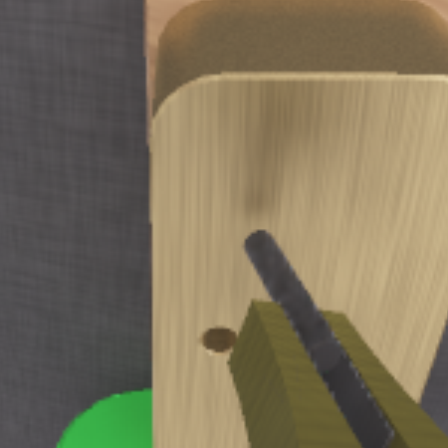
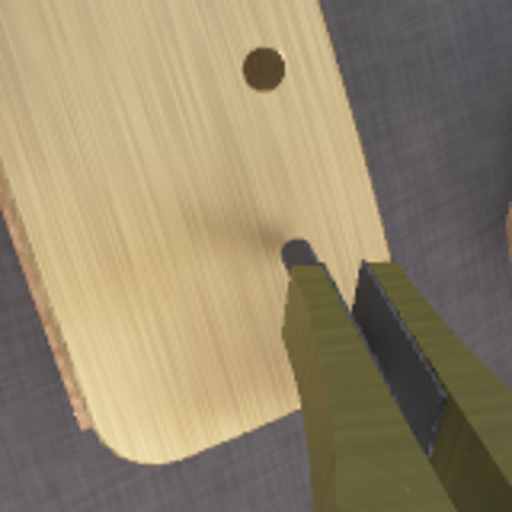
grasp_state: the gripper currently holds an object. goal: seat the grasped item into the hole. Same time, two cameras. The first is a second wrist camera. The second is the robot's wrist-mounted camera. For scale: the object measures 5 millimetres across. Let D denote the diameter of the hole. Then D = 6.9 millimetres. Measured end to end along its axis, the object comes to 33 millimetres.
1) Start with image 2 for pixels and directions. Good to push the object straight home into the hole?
No. Swing the object's back end 19° toward the top of the picture, pivoting on its tip. Shift the object 2.51 cm toward the top of the picture and 1.20 cm to the near side. Then slide it straight in.
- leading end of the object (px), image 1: [258, 243]
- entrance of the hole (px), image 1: [219, 341]
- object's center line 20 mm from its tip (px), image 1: [296, 306]
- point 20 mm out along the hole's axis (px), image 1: [217, 428]
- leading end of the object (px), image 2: [295, 251]
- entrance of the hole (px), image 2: [265, 69]
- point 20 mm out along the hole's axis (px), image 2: [320, 71]
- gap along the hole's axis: 0.38 cm
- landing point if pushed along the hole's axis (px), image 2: [285, 246]
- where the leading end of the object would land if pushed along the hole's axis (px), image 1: [257, 227]
